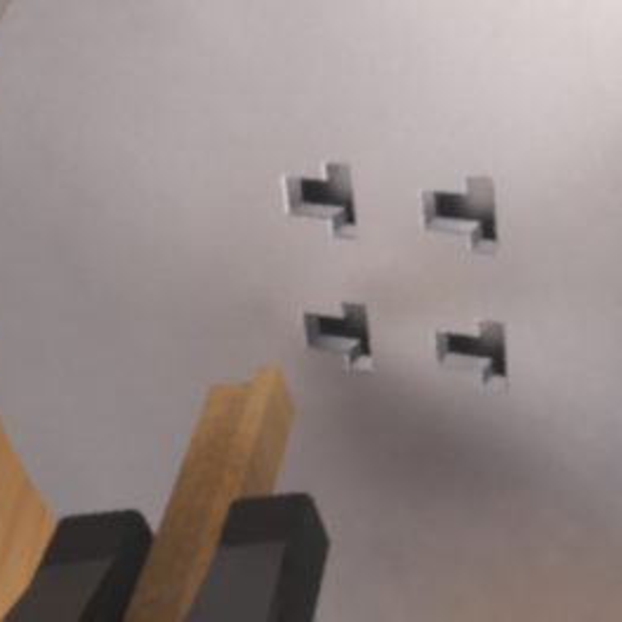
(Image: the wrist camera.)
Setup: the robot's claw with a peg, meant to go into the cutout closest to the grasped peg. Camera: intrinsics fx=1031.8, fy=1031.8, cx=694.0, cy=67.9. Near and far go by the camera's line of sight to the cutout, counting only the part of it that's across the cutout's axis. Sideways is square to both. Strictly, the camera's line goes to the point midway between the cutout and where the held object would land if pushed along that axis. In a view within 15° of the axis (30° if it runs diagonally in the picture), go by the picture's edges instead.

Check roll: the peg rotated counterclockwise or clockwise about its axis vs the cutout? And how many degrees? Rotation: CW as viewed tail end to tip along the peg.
0°

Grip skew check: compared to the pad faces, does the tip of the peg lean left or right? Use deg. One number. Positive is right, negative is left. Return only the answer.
0

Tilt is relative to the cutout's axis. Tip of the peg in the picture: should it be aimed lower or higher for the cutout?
lower

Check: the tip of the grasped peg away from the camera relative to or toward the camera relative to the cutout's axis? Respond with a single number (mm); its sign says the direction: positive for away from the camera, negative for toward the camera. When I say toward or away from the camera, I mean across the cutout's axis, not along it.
3.6

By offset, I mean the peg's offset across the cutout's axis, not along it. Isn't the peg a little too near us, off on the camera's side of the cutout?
No

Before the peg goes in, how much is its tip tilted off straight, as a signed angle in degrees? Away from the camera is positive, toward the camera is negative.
+4°
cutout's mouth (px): [335, 334]
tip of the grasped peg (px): [251, 391]
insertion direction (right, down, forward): [0.26, -0.27, 0.93]
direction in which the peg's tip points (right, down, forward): [-0.09, -0.54, 0.83]
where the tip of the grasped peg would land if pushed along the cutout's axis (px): [313, 338]
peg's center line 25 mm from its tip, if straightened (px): [100, 521]
